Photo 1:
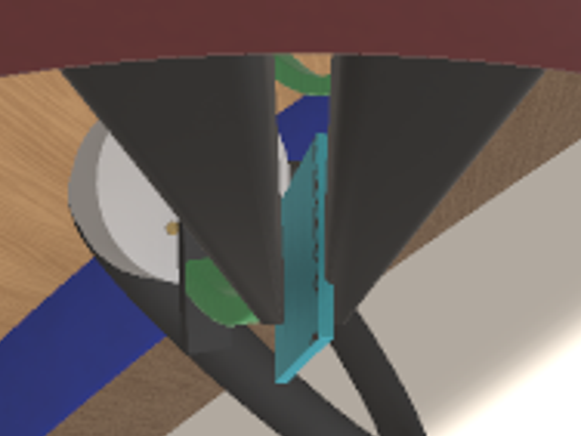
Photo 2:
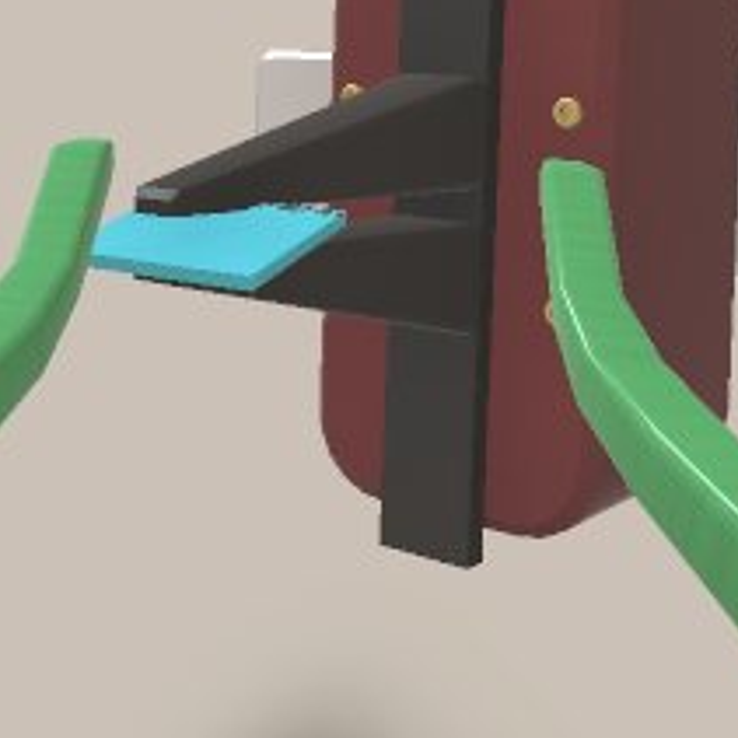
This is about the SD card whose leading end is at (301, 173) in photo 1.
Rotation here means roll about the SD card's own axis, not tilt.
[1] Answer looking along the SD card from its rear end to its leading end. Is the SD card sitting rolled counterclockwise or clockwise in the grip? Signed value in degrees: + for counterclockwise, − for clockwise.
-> -15.9

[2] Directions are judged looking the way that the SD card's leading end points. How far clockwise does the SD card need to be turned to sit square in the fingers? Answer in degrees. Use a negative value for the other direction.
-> -15.9

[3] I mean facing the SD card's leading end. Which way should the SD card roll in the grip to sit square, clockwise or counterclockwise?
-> Clockwise

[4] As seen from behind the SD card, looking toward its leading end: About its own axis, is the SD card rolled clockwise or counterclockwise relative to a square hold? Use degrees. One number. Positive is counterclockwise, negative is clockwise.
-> -15.9

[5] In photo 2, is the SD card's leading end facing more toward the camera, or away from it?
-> Toward
